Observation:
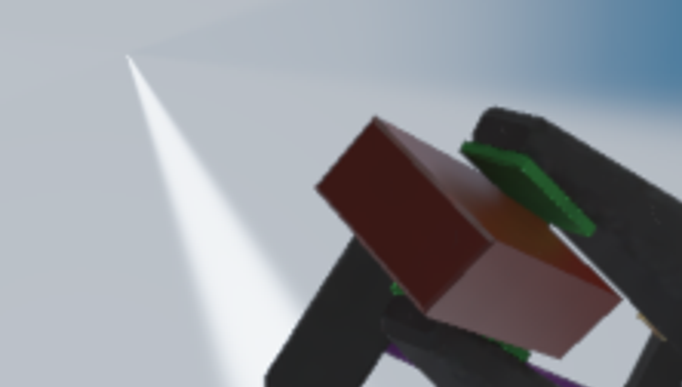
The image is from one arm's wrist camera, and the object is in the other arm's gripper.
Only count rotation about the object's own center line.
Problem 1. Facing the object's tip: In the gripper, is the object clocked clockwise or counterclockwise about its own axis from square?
Clockwise
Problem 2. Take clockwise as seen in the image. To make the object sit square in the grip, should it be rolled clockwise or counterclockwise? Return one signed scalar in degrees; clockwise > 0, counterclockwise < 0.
-25
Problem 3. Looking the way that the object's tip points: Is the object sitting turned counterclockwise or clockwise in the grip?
Counterclockwise
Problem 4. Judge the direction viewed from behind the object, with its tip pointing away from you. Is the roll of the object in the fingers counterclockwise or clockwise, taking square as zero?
Counterclockwise
